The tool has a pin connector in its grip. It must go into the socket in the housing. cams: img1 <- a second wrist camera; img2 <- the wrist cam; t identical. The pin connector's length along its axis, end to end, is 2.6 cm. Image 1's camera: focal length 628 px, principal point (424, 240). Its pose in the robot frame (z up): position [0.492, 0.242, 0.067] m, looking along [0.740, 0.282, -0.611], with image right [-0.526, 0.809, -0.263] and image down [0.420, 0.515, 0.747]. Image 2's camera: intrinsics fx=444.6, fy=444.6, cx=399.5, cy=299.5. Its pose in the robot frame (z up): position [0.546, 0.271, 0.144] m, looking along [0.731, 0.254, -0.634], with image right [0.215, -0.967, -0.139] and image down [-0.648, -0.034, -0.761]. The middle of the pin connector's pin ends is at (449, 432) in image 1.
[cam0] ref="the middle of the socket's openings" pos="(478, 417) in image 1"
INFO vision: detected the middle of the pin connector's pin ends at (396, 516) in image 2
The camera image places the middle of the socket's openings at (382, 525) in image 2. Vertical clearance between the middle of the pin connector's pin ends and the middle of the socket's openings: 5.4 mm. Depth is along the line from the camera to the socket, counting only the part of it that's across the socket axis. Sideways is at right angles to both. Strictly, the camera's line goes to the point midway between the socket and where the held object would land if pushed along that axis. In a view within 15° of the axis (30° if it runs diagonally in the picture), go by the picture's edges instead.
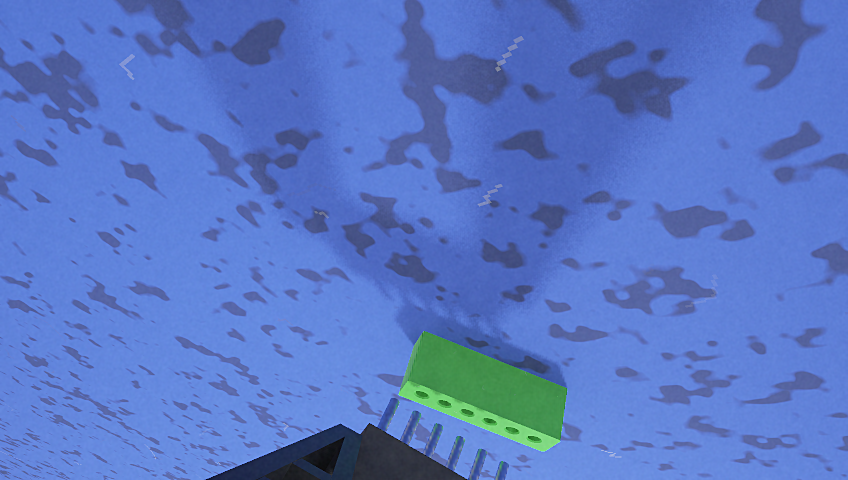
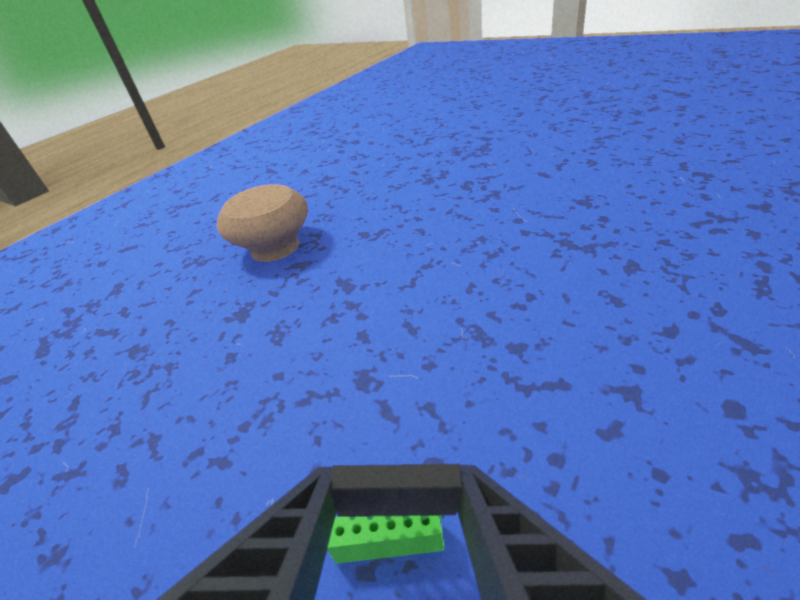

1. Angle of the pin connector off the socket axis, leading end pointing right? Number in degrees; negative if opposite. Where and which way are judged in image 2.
-6
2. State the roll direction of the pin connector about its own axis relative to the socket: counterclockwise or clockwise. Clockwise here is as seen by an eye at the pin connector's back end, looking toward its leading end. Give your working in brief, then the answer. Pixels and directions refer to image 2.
Across its leading end, its midline runs from (349, 516) to (444, 515)
Matched to the socket, that would run from (349, 519) to (443, 513)
So it's rolled about 3° clockwise
So: Clockwise
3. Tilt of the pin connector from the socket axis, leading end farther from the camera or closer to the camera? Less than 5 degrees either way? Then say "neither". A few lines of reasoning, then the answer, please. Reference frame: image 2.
Leading end at (396, 516)
20 mm back along its center line: (396, 486)
If it were straight, that would be at (385, 480)
The difference has a component of 9.4 px closer to the camera
At about 3.68 px/mm, that's 9.4 / 3.68 = 2.6 mm
Its back end leans asin(2.6 / 20) = 7° that way, so its leading end points farther from the camera
So: Farther
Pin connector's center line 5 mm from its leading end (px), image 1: (441, 454)
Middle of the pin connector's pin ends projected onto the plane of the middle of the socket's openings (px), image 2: (399, 524)
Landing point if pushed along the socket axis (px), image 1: (456, 408)
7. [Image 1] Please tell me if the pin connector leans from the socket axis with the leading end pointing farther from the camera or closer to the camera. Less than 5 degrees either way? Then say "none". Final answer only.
Farther
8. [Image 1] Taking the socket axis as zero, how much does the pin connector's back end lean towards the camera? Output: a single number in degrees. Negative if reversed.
7
